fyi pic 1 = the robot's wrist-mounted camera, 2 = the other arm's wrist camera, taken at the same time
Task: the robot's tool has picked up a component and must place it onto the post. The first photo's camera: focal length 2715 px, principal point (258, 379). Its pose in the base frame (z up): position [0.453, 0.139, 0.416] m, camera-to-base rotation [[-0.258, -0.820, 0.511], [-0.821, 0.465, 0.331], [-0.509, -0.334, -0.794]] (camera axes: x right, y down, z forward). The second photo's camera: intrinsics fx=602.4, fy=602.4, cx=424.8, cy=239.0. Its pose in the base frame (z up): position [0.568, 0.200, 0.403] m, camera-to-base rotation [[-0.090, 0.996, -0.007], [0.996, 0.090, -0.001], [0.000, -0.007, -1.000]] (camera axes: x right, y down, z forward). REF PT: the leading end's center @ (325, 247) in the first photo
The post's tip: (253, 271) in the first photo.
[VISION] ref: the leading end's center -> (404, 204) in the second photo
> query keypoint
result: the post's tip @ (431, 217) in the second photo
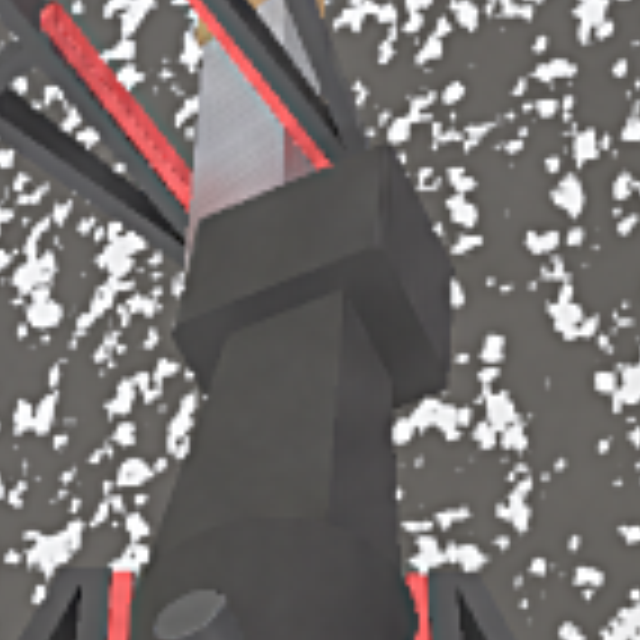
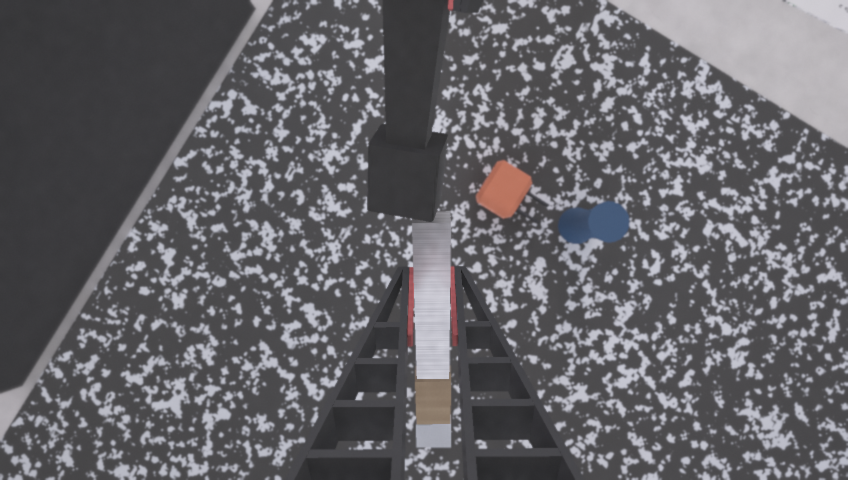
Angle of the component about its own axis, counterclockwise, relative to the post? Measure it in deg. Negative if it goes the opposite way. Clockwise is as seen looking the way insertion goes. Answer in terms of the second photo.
-11
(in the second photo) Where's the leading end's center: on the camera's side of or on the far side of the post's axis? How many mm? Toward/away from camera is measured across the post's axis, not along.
Far side, 1 mm
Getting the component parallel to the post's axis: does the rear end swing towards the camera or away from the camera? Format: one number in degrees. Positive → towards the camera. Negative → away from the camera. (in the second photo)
0
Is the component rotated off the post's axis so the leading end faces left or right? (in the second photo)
Left
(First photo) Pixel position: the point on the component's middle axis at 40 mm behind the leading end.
(283, 547)
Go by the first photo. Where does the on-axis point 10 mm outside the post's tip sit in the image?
(252, 328)
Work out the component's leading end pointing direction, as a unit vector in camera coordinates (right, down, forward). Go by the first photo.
[0.08, -0.48, 0.87]
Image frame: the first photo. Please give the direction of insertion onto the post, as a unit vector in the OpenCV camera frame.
[0.01, -0.44, 0.90]
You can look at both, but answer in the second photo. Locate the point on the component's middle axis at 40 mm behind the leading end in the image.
(416, 29)
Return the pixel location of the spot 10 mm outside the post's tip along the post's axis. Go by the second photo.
(430, 179)
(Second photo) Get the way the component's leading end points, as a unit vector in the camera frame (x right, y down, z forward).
[-0.08, 0.82, 0.57]
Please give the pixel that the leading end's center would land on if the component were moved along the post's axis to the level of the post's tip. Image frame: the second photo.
(405, 216)
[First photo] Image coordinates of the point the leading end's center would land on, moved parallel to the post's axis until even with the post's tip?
(325, 229)
